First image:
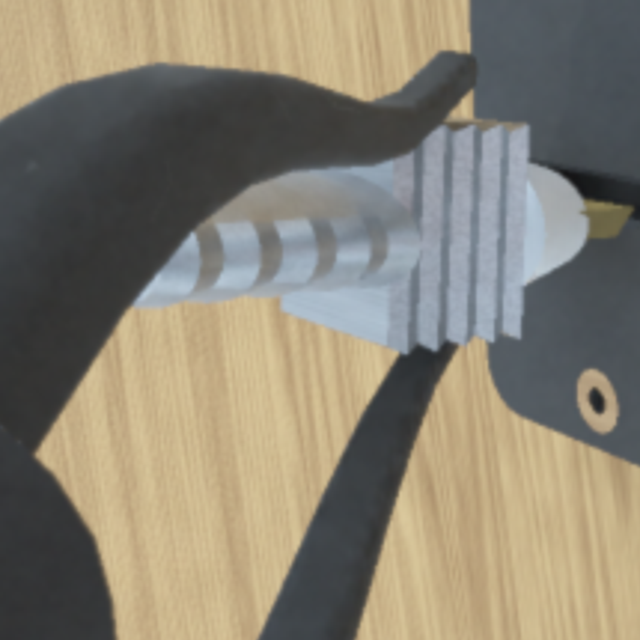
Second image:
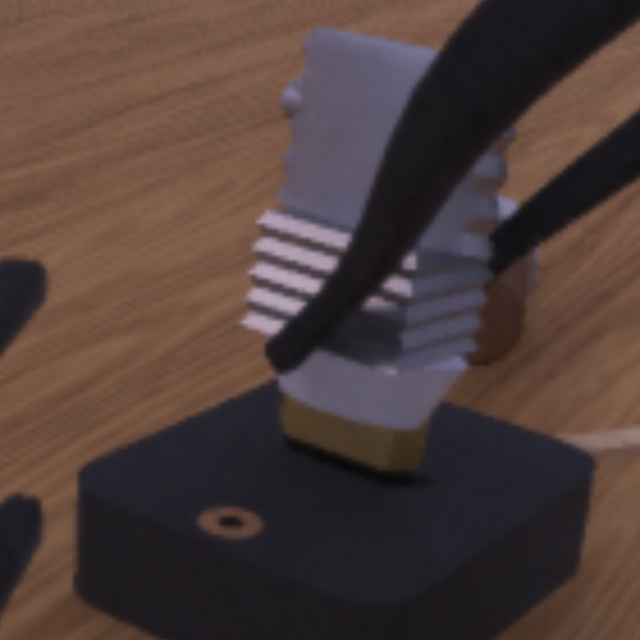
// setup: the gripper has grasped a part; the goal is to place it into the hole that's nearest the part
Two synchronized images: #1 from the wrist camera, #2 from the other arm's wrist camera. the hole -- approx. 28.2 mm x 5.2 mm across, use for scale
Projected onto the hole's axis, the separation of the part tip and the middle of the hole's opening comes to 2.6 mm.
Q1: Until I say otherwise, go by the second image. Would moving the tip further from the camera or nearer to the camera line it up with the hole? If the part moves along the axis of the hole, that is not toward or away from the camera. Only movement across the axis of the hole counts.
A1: further
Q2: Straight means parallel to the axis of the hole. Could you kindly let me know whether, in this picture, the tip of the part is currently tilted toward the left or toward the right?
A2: The tip is tilted toward the left.
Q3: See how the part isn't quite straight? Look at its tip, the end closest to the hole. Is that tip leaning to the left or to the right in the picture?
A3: Left
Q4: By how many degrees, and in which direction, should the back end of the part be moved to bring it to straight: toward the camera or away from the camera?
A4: 6°, toward the camera
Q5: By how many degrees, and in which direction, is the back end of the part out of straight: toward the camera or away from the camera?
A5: 6°, away from the camera
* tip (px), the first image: (575, 213)
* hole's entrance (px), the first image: (589, 194)
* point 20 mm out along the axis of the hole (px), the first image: (467, 218)
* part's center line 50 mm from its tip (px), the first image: (222, 233)
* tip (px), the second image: (340, 449)
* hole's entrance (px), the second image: (347, 460)
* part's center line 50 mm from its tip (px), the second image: (397, 138)
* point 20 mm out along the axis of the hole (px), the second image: (359, 343)
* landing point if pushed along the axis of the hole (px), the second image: (339, 464)
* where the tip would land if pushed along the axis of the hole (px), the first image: (589, 210)
